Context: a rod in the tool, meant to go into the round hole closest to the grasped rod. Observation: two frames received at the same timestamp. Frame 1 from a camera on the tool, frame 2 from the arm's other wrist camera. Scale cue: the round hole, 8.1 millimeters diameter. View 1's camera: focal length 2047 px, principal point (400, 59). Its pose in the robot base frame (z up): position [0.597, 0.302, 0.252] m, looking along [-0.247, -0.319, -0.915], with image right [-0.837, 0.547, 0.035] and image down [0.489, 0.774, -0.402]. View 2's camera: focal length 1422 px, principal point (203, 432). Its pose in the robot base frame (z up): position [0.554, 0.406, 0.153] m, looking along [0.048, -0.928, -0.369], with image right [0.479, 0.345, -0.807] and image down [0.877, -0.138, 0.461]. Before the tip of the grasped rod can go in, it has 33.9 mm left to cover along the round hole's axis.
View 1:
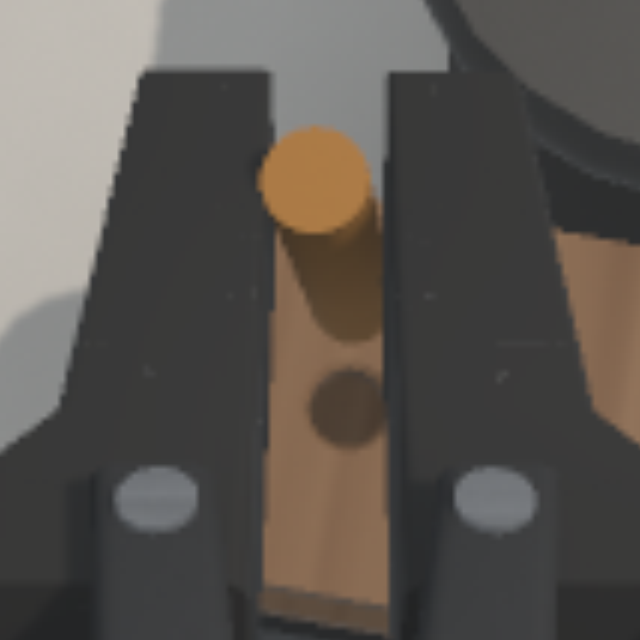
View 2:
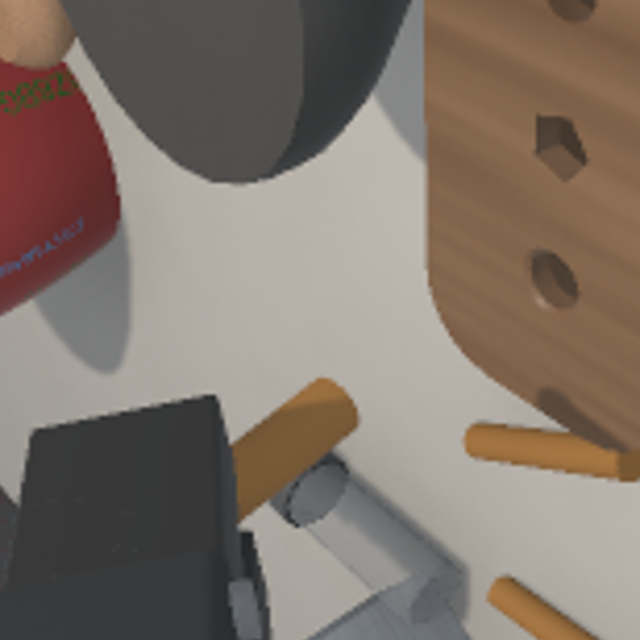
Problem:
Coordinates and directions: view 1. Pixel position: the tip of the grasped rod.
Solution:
(352, 301)

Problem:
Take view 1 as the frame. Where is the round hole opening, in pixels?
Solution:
(347, 405)

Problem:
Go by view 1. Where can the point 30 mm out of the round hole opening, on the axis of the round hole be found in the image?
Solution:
(351, 323)

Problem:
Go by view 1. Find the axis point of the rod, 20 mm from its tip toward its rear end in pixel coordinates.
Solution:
(337, 252)

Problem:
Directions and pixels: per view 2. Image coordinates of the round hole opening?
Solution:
(550, 283)

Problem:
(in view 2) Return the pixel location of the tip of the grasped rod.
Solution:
(336, 404)

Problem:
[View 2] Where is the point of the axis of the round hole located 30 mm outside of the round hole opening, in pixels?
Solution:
(366, 391)

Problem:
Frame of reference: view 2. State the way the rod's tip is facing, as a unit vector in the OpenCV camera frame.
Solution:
[0.73, -0.55, 0.40]

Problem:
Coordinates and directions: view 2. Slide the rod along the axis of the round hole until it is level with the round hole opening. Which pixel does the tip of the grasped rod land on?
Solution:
(545, 281)

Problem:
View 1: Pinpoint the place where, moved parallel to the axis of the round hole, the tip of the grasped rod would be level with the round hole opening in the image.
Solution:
(348, 397)

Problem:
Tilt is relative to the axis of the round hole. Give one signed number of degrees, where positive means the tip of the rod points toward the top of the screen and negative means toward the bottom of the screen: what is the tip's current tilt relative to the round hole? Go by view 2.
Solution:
7

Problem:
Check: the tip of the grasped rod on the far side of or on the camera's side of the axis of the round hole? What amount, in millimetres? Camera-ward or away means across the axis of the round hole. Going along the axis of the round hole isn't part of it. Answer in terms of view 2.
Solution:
0.6 mm to the far side

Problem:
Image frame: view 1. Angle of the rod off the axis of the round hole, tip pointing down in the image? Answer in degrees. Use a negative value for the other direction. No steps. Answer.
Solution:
-6

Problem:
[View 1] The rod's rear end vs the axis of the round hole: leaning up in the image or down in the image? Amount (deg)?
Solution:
6 degrees down
